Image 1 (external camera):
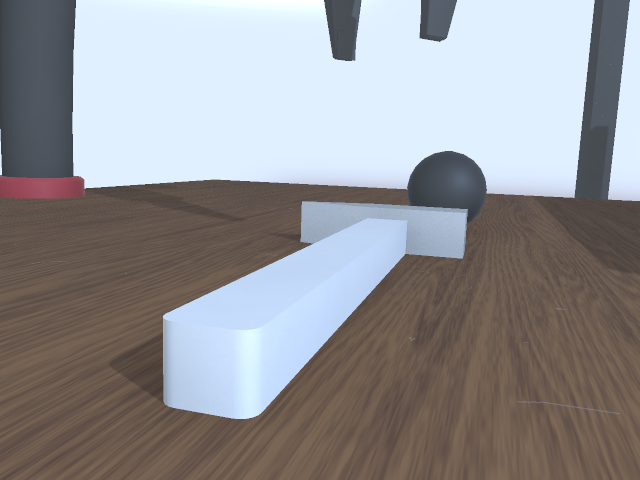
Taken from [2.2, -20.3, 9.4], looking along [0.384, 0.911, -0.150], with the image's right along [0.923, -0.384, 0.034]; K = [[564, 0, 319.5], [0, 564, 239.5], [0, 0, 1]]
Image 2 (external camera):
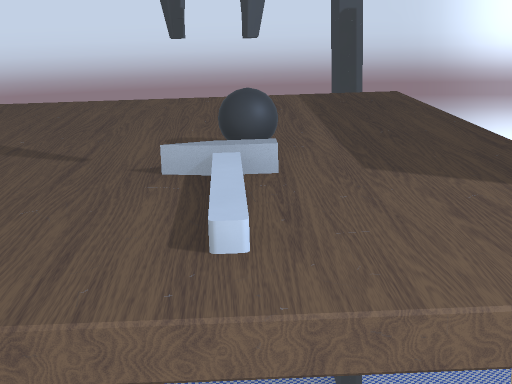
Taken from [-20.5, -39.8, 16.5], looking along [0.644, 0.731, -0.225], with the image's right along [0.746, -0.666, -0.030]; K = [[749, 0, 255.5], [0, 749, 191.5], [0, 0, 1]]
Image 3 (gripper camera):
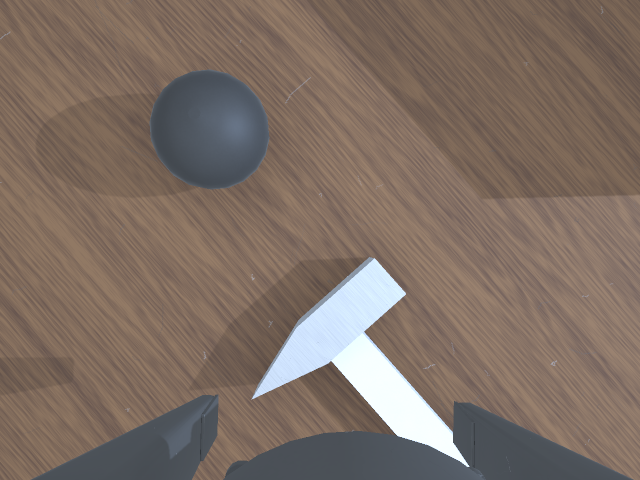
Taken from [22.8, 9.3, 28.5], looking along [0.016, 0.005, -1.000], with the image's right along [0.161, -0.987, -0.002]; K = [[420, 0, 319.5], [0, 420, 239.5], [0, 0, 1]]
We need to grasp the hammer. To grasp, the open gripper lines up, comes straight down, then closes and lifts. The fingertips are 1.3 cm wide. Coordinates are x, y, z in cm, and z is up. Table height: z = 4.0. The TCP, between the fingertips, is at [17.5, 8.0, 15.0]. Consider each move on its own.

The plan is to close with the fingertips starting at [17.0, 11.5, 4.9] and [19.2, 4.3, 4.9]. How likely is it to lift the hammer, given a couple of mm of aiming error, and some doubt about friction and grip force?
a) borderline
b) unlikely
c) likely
a

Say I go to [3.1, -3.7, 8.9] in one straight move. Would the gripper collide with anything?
No

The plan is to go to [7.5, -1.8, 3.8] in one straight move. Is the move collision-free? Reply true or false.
false

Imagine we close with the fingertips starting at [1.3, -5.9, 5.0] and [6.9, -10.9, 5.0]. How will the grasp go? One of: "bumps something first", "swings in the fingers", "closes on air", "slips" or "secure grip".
swings in the fingers

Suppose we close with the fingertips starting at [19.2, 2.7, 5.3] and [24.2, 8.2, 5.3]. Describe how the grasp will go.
It's held firmly, and lifts cleanly.

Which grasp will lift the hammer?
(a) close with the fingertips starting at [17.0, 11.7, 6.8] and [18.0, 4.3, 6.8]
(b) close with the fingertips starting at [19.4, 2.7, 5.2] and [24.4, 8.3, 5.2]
(b)
